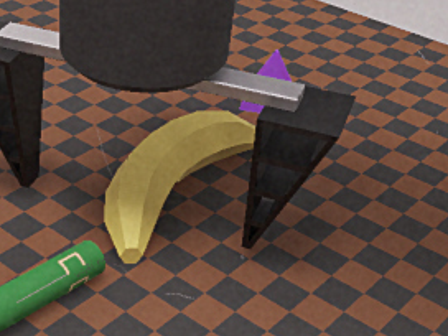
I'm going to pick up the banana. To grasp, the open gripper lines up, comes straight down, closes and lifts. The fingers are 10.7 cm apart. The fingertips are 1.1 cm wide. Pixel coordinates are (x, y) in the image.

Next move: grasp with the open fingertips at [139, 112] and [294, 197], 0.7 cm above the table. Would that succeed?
Yes
